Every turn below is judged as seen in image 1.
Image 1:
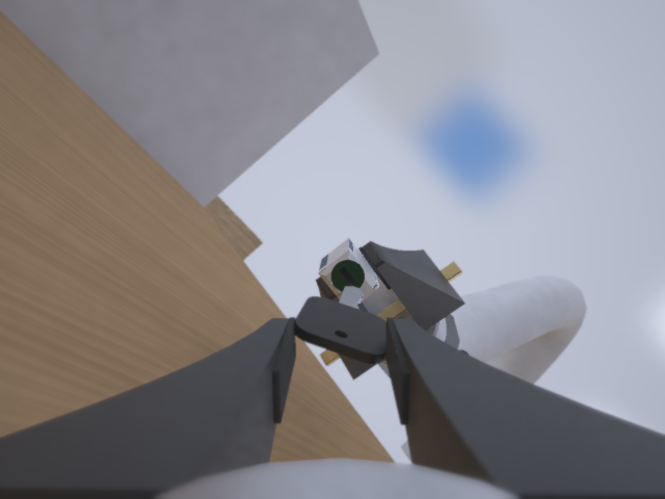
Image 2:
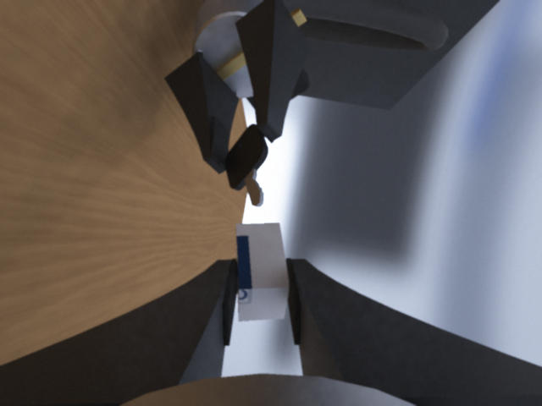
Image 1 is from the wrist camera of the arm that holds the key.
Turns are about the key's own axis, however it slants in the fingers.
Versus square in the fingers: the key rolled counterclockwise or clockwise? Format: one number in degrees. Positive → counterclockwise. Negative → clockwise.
-16.9
